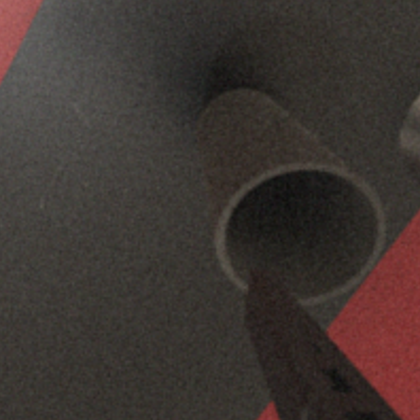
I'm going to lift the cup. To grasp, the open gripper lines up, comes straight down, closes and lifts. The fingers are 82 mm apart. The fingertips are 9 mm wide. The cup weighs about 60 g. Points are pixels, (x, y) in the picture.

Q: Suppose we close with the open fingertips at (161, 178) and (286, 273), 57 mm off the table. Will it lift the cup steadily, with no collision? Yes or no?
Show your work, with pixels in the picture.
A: Way in: clear.
The fingers overlap it by 40 mm from their tips.
They meet a corner or a slope.
That's too steep for friction to hold.
Answer: No
